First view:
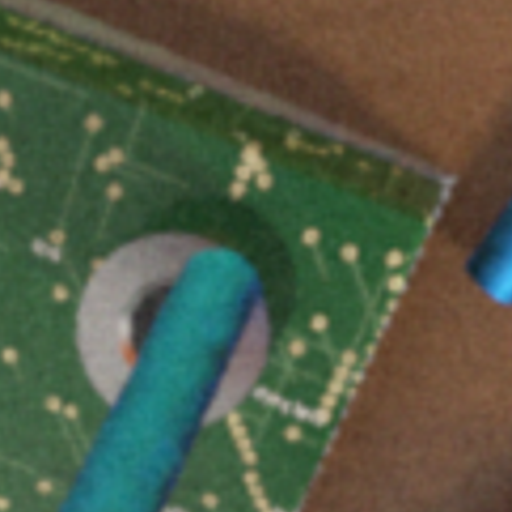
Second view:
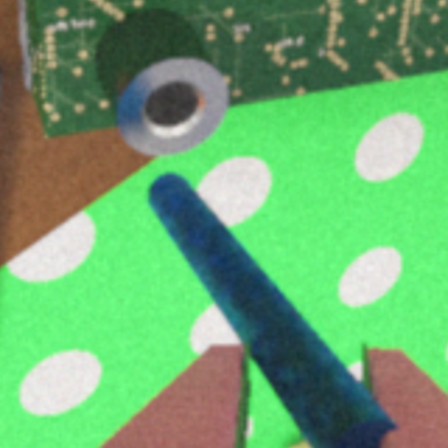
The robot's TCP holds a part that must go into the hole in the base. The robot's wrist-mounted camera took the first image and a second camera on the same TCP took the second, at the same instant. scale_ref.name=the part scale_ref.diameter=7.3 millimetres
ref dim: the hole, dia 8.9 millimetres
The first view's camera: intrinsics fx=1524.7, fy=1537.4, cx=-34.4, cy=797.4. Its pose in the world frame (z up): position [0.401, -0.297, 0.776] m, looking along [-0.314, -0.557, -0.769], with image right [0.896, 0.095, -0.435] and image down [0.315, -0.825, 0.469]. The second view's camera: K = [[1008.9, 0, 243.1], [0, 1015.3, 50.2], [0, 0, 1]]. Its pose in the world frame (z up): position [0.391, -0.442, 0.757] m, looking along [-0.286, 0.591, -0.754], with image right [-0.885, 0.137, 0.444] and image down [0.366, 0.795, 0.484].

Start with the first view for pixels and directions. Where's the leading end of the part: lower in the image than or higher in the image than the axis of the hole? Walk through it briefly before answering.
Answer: Tip at [219, 286], hole at [171, 334]
Gap along the axis ≈ 9.8 mm
Pushed straight in, it lands at [240, 258]
Its miss has a component of 82.4 px up in the image
Scale that way ≈ 10.83 px/mm
Offset = 82.4 / 10.83 = 7.6 mm
Answer: higher
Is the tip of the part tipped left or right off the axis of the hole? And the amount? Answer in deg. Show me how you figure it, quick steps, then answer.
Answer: Tip at [219, 286]
20 mm back along its center line: [147, 436]
If it were straight, that would be at [168, 354]
The difference has a component of 18.7 px left
At about 12.45 px/mm, that's 18.7 / 12.45 = 1.5 mm
Its back end leans asin(1.5 / 20) = 4° that way, so its tip points right
Answer: right, 4 deg
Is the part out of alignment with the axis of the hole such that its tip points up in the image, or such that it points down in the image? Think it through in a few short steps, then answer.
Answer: Tip at [219, 286]
20 mm back along its center line: [147, 436]
If it were straight, that would be at [168, 354]
The difference has a component of 89.7 px down in the image
At about 12.48 px/mm, that's 89.7 / 12.48 = 7.2 mm
Its back end leans asin(7.2 / 20) = 21° that way, so its tip points up in the image
Answer: up
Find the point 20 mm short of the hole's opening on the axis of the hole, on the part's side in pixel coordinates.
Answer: [119, 401]
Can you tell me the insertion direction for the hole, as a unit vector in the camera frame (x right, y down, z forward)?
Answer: [0.33, -0.52, 0.79]
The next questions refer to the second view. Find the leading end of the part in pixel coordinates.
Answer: [169, 194]
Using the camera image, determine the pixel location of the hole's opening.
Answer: [173, 108]
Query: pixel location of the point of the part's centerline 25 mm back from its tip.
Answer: [211, 250]
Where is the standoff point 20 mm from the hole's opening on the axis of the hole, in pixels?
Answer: [212, 185]
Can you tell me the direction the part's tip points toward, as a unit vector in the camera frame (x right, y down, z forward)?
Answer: [-0.30, -0.16, 0.94]
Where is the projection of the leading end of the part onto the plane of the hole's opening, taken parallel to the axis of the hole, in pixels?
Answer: [153, 157]
